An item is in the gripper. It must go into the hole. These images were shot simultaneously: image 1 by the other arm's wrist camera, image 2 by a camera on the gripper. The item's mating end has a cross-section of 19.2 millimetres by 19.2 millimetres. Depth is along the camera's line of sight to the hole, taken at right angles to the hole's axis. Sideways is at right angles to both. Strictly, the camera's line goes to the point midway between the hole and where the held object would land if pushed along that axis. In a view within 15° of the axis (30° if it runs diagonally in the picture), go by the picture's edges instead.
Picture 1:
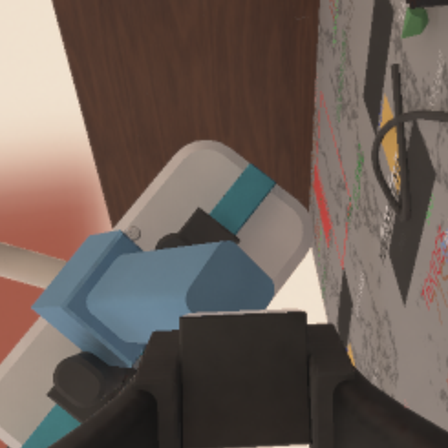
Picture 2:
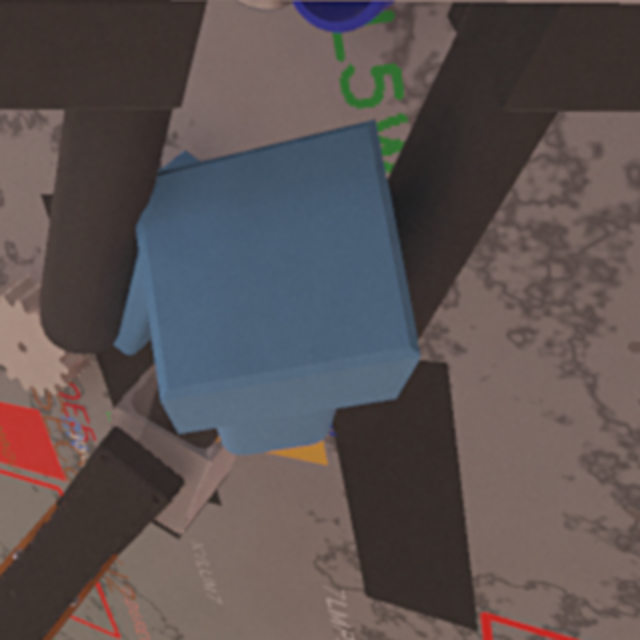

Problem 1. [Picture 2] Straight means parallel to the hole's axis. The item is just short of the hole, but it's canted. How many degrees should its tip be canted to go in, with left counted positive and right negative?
+7°

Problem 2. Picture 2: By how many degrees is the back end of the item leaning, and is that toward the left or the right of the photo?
7°, toward the left.

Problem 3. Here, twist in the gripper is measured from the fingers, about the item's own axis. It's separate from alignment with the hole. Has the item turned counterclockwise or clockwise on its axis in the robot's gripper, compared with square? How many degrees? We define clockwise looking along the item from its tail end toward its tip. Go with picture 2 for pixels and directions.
counterclockwise, 5 degrees

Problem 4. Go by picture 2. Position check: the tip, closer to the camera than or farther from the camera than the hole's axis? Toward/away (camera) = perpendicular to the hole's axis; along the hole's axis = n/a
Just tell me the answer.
closer

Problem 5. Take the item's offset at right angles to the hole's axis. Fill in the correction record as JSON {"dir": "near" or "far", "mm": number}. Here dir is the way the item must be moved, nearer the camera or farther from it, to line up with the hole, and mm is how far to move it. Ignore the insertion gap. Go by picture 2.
{"dir": "far", "mm": 5}

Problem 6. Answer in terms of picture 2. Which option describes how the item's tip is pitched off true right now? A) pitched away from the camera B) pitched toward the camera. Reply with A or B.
A

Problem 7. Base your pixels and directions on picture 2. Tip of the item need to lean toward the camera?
Yes
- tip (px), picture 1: (232, 294)
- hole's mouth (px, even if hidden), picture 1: (244, 365)
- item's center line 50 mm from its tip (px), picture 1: (131, 297)
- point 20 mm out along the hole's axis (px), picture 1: (244, 357)
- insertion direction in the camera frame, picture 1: [0.06, -0.20, -0.98]
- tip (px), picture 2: (269, 399)
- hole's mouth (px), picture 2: (190, 400)
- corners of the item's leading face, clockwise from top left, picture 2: (208, 359), (315, 339), (333, 441), (223, 458)
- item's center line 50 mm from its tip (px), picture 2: (267, 324)
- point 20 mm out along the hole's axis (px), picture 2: (215, 330)
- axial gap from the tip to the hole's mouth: 13 mm
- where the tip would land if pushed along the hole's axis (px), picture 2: (248, 444)
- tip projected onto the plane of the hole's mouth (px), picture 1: (231, 293)
